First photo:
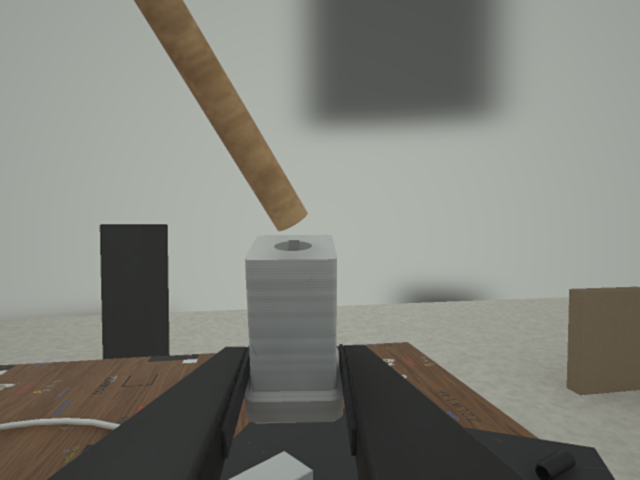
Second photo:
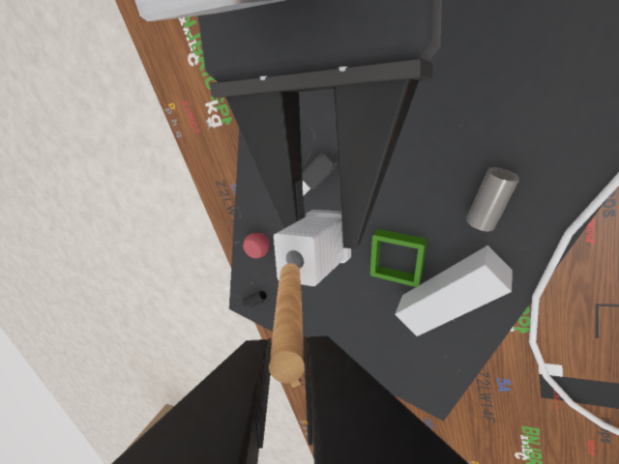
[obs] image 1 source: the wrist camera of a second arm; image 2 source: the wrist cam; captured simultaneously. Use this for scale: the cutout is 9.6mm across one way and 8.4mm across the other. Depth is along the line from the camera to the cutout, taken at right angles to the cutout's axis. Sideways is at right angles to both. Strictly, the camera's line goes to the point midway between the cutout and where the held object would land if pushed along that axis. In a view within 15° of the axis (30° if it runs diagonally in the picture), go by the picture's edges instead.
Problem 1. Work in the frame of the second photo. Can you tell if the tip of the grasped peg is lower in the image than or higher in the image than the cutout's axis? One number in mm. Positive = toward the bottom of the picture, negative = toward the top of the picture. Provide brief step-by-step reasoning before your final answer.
Tip at [290, 273], cutout at [294, 259]
Gap along the axis ≈ 4.7 mm
Pushed straight in, it lands at [295, 268]
Its miss has a component of 7.5 px toward the bottom of the picture
Scale that way ≈ 2.49 px/mm
Offset = 7.5 / 2.49 = 3.0 mm
Final answer: +3.0
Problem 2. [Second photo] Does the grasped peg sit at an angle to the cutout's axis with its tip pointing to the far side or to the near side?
Far side
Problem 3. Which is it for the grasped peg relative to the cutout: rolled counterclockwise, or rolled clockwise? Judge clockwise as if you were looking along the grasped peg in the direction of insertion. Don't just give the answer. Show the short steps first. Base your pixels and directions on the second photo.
Across its tip, its midline runs from [281, 277] to [299, 268]
Matched to the cutout, that would run from [280, 273] to [300, 272]
So it's rolled about 22° counterclockwise
Final answer: Counterclockwise
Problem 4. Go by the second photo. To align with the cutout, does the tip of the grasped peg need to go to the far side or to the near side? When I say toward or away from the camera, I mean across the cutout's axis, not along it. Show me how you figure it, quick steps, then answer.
The second photo: tip at [290, 273], cutout at [294, 259]
The first photo: tip at [292, 221], cutout at [293, 245]
Let g be the gap along the axis, d the offset away from the second photo's camera, and s the offset downward in the second photo
s ≈ 3.0 mm
In the second photo it looks 4.5 mm out along the axis: 0.59 g + 0.81 d - 0.01 s = 4.5
In the first photo it looks 5.5 mm out along the axis: 0.97 g + 0.15 d + 0.21 s = 5.5
Solving: g = 4.7 mm, d = 2.2 mm
Final answer: Near side
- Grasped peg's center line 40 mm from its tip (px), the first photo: [188, 48]
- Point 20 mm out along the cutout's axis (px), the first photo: [291, 151]
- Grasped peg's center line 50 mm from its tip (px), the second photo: [287, 333]
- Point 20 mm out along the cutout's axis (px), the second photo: [267, 279]
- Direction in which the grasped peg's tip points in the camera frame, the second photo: [-0.04, -0.21, 0.98]
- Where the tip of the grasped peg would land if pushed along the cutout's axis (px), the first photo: [293, 241]
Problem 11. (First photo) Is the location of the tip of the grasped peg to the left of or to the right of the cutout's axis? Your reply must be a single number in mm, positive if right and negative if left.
0.0
